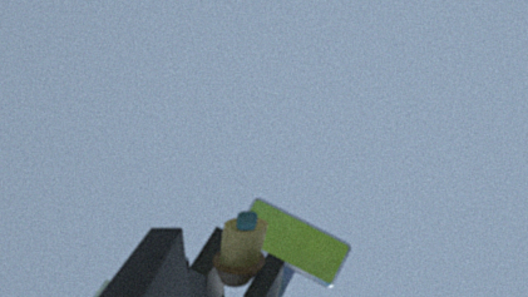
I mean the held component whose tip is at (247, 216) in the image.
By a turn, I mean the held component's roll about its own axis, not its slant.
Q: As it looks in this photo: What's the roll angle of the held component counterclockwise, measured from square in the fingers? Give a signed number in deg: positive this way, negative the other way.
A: 31

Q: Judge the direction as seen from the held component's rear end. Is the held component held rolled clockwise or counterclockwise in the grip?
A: Clockwise

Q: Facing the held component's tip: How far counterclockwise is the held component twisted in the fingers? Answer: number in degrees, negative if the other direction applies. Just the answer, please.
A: 31
